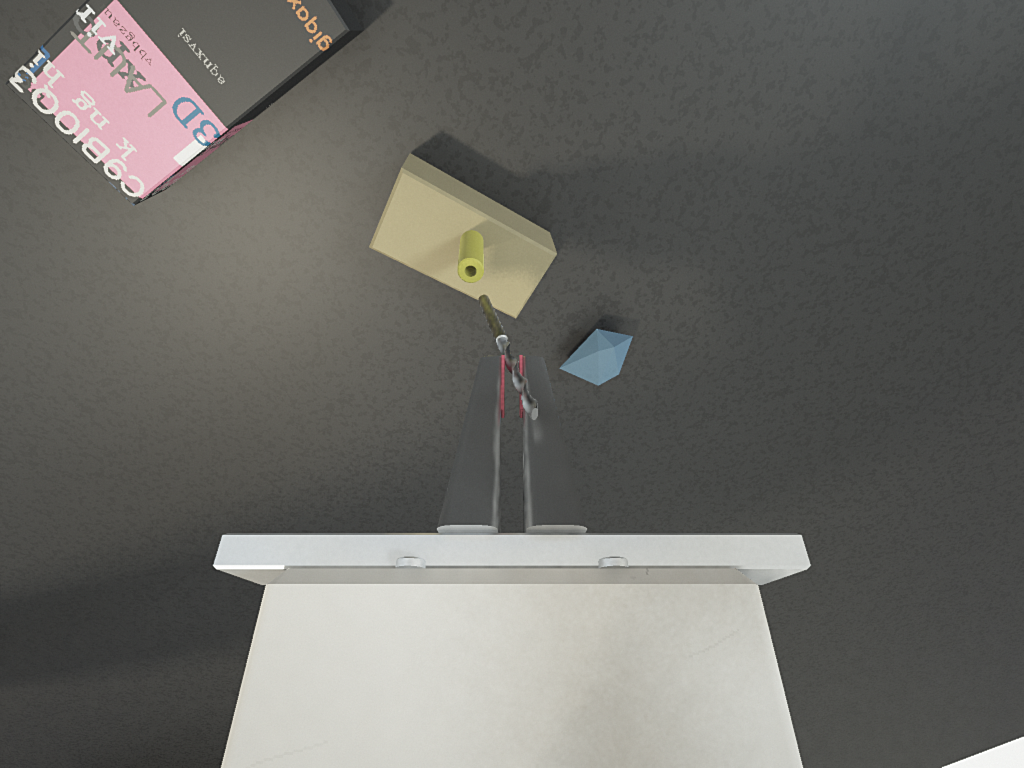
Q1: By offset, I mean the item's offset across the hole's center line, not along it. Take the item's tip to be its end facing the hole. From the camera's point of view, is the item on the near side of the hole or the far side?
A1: The far side.
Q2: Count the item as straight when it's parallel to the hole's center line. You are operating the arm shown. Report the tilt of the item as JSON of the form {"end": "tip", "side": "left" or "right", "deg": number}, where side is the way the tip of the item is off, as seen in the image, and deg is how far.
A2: {"end": "tip", "side": "left", "deg": 11}
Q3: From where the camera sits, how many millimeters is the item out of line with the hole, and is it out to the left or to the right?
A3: 3.7 mm, to the right
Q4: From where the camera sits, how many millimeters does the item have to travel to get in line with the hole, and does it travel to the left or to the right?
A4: 3.7 mm, to the left
